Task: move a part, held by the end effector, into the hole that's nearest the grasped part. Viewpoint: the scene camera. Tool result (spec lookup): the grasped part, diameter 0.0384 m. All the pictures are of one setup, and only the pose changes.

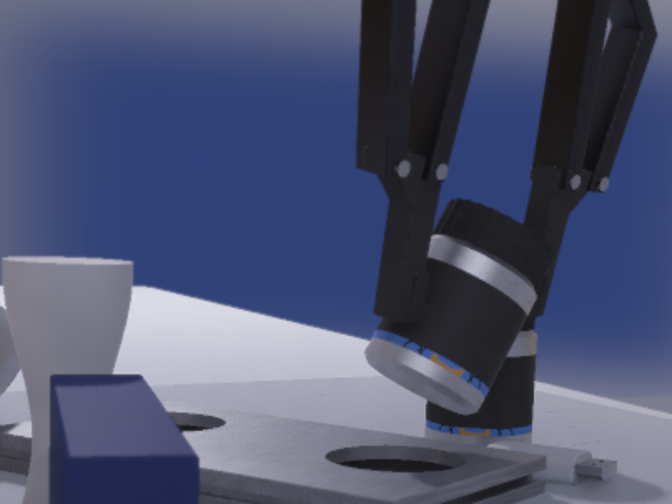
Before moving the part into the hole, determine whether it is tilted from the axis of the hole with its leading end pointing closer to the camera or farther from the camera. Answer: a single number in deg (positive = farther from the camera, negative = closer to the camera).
-15

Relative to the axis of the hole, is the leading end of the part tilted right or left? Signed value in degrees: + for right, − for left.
-25
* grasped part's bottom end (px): (417, 387)
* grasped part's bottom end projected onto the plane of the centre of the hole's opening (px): (415, 449)
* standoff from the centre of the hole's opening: 18.8 mm

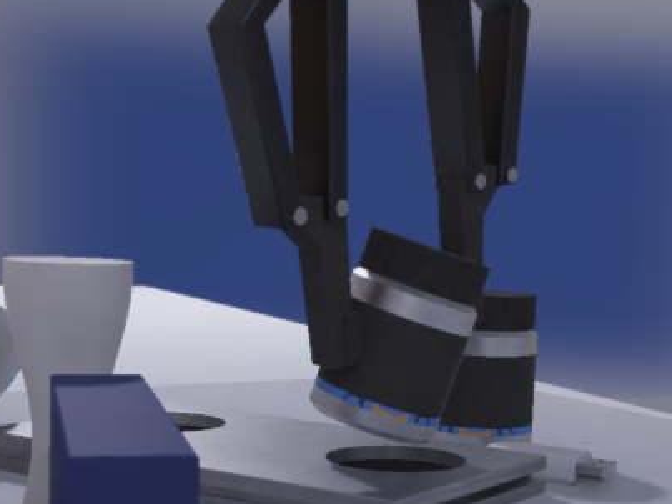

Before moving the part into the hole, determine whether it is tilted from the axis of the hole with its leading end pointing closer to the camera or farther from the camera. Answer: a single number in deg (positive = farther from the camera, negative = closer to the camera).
0

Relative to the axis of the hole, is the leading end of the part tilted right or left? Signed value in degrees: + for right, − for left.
-17
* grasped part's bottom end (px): (369, 423)
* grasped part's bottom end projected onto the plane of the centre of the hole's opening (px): (368, 452)
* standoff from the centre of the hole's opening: 8.6 mm

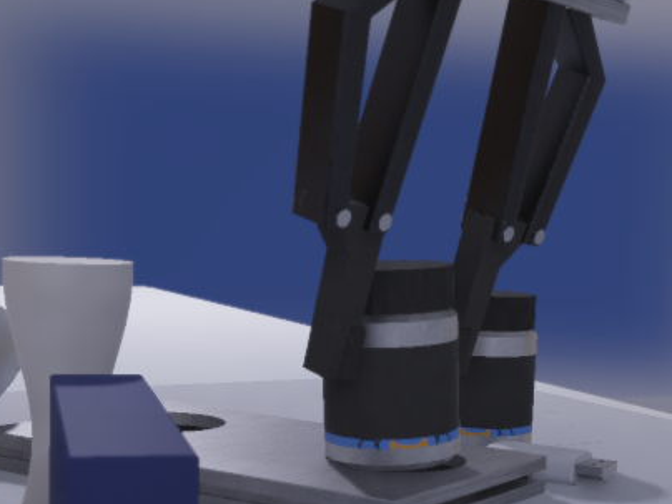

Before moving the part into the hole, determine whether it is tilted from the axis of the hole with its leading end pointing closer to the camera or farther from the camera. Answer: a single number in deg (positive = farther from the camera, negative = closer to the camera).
2

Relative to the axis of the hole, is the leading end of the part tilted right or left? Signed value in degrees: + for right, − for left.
4
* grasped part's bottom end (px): (392, 457)
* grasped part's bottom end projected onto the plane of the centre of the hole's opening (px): (392, 461)
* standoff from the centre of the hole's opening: 1.4 mm

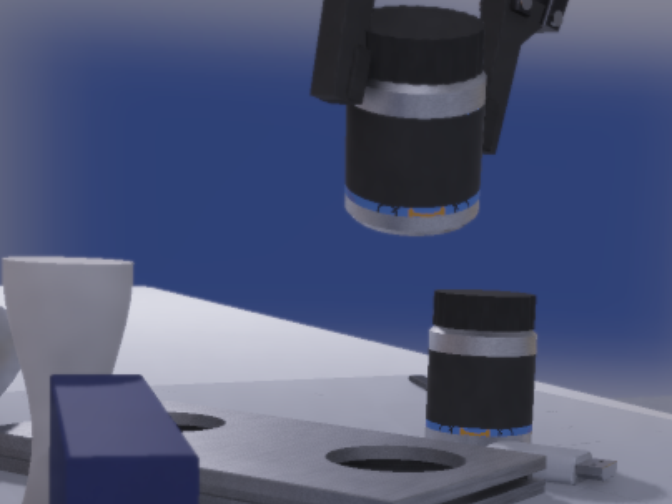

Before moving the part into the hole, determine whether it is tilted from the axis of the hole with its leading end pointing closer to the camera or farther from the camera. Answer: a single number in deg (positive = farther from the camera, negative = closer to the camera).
22

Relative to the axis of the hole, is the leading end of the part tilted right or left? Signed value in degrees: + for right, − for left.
0
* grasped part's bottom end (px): (411, 212)
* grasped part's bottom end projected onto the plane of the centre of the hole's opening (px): (401, 454)
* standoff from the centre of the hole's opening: 70.7 mm

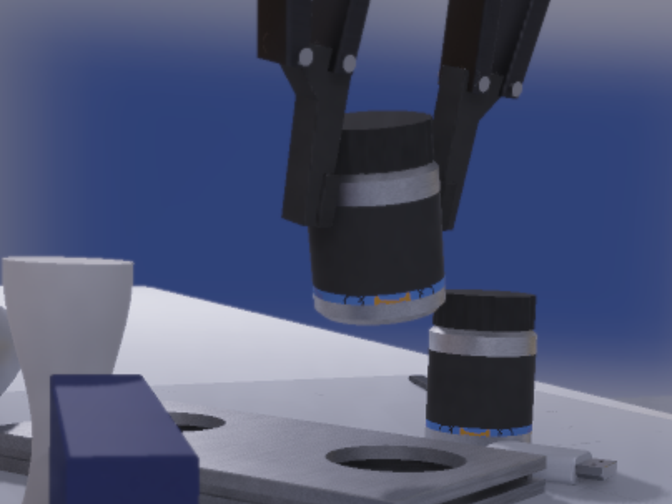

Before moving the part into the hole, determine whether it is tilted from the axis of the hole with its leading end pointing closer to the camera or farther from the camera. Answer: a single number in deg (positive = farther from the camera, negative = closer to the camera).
12

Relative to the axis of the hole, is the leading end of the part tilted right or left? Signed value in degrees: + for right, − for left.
6
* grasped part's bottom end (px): (380, 307)
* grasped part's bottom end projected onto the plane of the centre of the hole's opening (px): (375, 450)
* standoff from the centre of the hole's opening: 42.5 mm

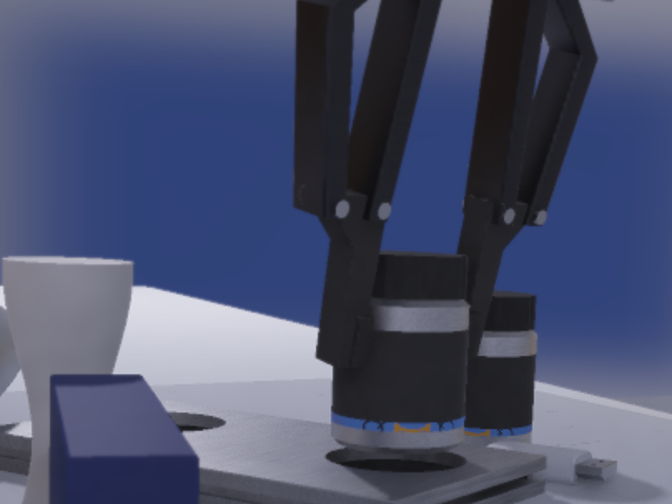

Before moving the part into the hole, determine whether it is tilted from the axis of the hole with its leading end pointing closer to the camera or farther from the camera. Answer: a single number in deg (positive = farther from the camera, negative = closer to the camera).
0

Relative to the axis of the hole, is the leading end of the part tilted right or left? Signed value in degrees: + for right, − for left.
0
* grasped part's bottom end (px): (396, 443)
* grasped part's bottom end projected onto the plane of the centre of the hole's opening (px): (396, 458)
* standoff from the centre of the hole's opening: 4.4 mm

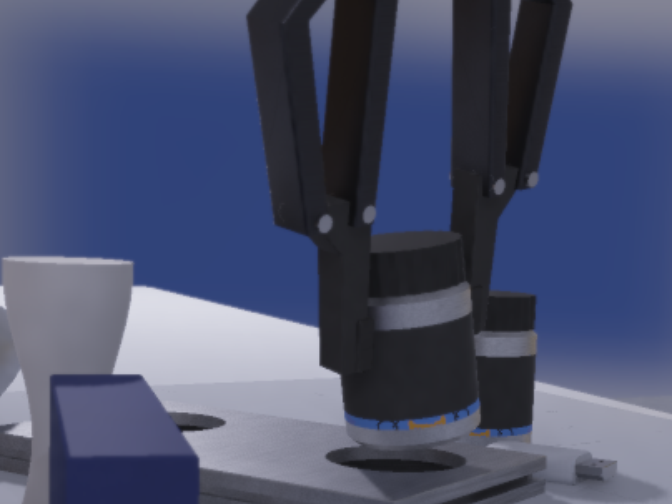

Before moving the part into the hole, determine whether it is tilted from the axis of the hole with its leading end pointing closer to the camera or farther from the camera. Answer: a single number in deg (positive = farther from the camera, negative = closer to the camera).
7

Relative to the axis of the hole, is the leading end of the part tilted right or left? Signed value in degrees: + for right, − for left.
7
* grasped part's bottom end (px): (414, 431)
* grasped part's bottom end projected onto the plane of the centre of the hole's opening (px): (412, 462)
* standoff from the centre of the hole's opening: 8.8 mm

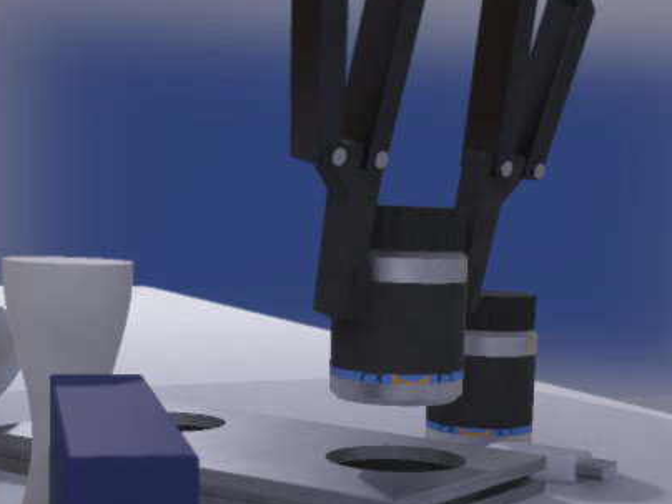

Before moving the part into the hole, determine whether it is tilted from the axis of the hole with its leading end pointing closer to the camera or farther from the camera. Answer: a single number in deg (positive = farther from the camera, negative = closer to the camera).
0

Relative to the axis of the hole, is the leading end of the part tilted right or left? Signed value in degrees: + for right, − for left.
0
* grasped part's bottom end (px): (395, 397)
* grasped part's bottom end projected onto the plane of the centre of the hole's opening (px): (393, 457)
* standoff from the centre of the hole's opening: 17.7 mm
